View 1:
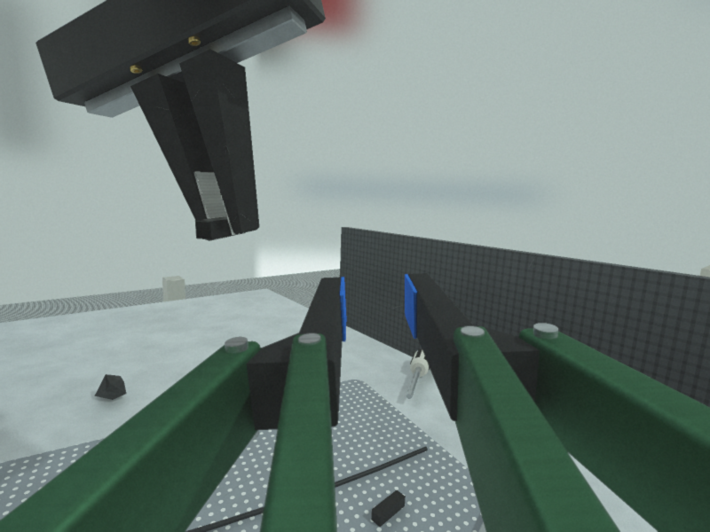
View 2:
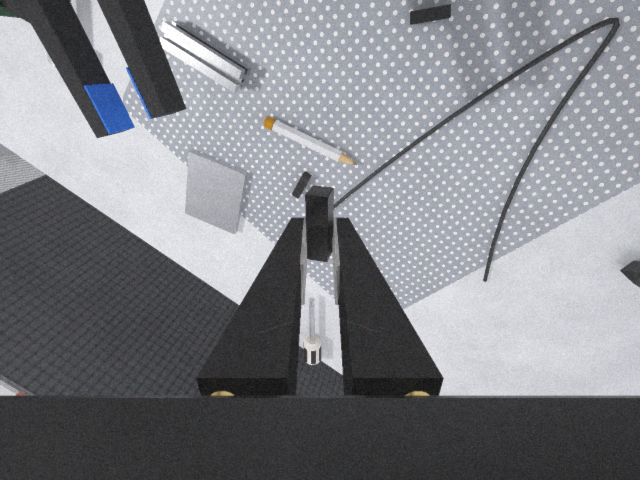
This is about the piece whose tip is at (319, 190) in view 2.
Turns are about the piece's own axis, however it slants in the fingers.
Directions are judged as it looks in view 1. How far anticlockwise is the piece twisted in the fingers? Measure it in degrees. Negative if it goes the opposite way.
-16
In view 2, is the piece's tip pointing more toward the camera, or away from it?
toward
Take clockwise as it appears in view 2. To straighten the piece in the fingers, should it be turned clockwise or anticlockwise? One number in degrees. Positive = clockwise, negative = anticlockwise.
-16
